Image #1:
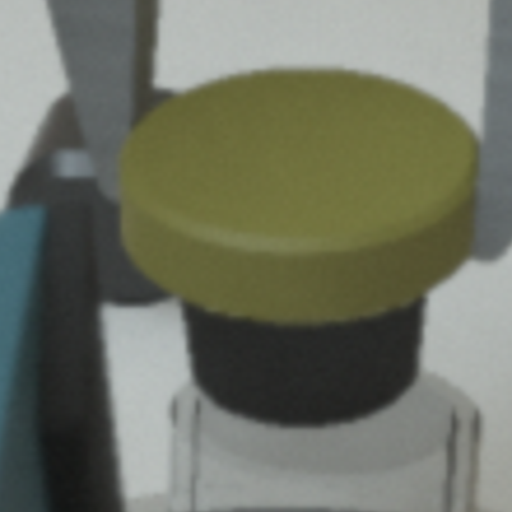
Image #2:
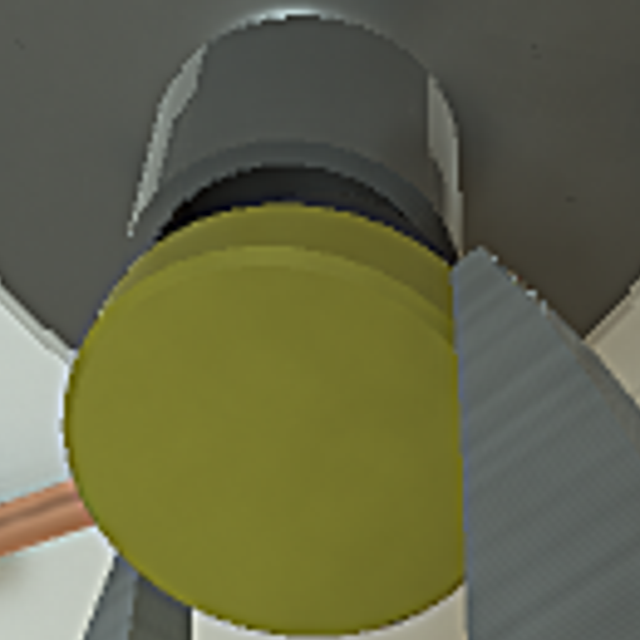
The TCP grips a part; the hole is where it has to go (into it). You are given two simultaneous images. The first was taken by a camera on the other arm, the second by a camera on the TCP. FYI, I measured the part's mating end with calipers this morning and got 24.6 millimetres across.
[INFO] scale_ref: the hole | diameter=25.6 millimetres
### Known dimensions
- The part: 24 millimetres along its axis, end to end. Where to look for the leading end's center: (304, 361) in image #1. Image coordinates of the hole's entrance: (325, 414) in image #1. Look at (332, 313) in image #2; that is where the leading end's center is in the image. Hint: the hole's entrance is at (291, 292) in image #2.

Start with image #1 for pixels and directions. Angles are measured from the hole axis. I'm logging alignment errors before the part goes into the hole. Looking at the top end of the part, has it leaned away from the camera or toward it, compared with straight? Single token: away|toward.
toward

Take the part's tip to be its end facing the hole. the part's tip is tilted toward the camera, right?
no

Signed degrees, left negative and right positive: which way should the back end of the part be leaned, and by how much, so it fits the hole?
+3°

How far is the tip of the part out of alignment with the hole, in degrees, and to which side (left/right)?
3 degrees, right

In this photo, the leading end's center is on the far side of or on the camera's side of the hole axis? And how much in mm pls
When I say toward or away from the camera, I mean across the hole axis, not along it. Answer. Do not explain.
far side, 3.0 mm

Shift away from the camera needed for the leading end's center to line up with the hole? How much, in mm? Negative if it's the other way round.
-3.0
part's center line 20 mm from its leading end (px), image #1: (301, 184)
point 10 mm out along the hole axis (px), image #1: (330, 320)
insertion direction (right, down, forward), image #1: [-0.04, 0.95, 0.31]
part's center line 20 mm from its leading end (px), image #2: (292, 435)
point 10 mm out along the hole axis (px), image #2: (284, 359)
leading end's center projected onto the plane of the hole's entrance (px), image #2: (333, 287)
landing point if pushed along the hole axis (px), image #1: (303, 400)

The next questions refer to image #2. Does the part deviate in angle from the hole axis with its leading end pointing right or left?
right

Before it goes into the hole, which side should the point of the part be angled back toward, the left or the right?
It should be angled back toward the left.
